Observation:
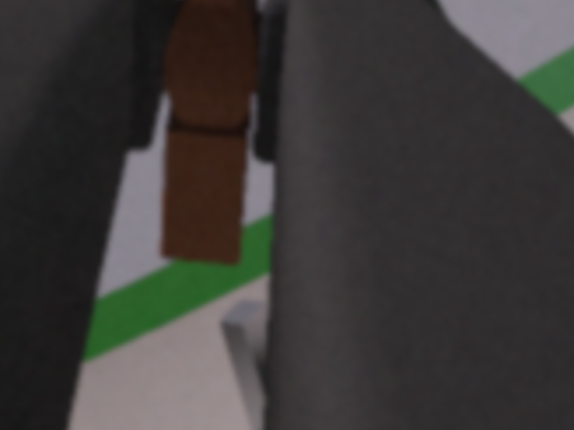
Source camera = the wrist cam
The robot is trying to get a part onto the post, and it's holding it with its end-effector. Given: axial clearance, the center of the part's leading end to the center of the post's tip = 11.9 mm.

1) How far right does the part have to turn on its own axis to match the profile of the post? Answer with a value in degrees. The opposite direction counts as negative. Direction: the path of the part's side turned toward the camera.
-29
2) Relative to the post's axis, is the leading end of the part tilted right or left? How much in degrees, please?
left, 15°
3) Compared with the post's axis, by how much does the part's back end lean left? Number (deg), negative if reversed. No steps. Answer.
-15
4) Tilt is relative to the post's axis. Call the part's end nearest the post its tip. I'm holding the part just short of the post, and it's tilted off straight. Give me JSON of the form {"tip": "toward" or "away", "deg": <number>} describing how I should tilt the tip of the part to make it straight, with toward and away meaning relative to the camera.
{"tip": "toward", "deg": 12}
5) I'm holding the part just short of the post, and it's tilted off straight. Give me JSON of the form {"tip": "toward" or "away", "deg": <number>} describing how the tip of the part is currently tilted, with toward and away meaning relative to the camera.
{"tip": "away", "deg": 12}
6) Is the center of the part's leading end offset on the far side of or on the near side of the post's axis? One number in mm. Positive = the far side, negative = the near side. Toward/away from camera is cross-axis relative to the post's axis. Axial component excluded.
-2.1
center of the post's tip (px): (242, 311)
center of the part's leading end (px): (202, 236)
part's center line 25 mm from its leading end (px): (215, 38)
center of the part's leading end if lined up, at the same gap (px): (218, 224)
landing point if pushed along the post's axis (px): (227, 324)
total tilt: 19°
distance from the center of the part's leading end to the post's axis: 3.0 mm
